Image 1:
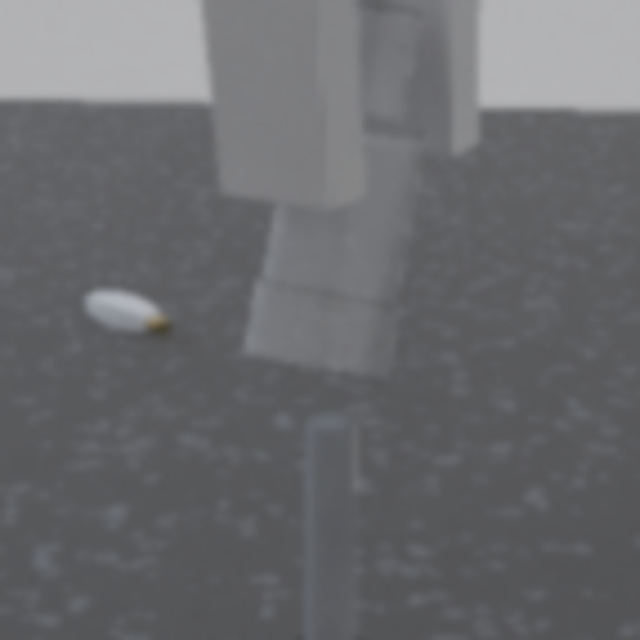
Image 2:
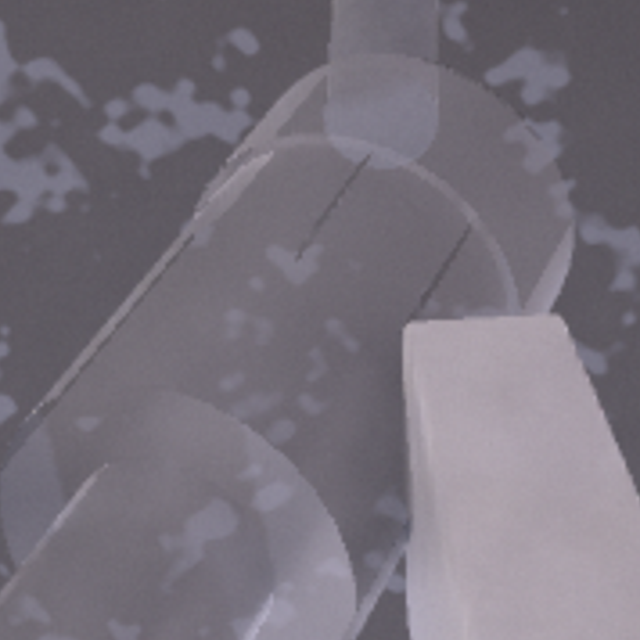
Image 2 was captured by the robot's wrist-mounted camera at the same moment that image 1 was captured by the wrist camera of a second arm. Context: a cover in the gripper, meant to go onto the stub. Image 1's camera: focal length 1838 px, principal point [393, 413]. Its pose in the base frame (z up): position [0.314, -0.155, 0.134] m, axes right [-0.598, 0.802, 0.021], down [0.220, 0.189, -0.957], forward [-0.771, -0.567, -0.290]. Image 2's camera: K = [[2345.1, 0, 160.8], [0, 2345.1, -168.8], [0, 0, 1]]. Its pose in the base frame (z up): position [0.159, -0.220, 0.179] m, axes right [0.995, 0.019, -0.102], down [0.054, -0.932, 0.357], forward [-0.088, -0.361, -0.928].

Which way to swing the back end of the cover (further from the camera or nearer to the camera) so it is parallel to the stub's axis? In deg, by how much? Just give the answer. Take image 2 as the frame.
Nearer, 1 degree
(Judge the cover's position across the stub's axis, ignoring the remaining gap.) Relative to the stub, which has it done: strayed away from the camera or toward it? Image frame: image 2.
away
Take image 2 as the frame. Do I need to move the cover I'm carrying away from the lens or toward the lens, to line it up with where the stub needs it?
I need to move it toward the lens.
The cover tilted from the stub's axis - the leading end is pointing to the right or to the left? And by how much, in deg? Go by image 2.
Right, 19 degrees
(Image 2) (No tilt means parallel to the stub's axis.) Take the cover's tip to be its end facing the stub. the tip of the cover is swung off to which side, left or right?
right
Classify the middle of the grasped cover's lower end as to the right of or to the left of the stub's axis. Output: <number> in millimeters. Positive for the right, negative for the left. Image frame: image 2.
1.6
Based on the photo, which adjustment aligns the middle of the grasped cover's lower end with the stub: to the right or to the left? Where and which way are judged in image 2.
Left
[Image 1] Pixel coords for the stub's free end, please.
[332, 421]
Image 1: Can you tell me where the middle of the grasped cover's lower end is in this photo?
[315, 370]
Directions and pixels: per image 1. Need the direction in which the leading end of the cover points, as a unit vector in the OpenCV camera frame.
[-0.19, 0.98, 0.00]
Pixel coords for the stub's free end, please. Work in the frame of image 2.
[381, 119]
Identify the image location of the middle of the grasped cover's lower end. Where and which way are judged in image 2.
[411, 203]
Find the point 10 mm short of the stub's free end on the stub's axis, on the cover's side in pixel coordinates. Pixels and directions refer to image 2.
[377, 220]
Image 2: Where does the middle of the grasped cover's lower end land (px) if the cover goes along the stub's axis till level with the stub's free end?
[412, 142]
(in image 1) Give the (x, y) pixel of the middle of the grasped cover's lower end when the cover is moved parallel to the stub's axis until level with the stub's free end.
[314, 422]
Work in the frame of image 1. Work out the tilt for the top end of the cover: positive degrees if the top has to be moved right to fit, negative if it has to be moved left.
-10°
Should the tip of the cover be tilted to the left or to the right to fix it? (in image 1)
The tip should be tilted to the right.
